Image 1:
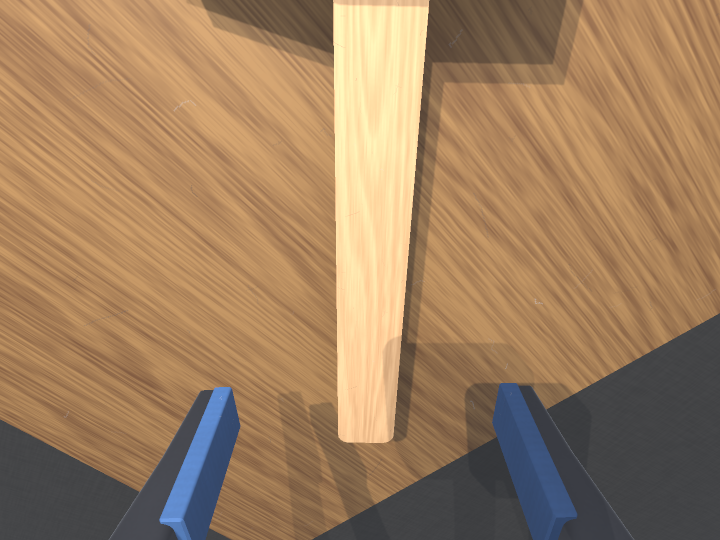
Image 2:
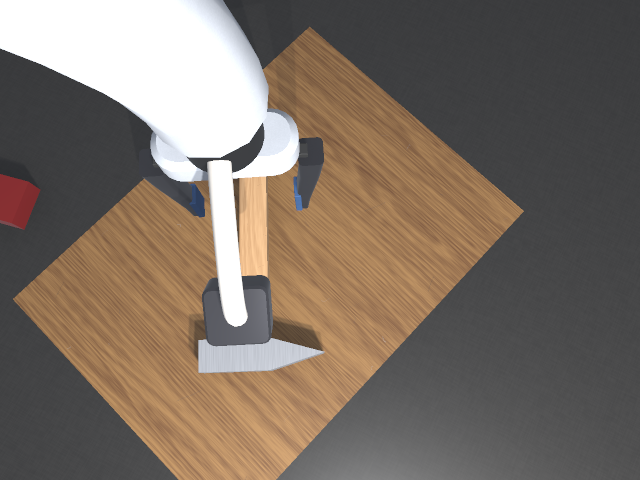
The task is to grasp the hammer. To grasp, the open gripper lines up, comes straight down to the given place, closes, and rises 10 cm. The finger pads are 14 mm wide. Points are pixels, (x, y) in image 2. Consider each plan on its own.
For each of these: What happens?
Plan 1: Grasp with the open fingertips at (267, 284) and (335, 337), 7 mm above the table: A finger hits the hammer on the way in.
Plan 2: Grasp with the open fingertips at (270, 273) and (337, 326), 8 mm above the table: A finger hits the hammer on the way in.
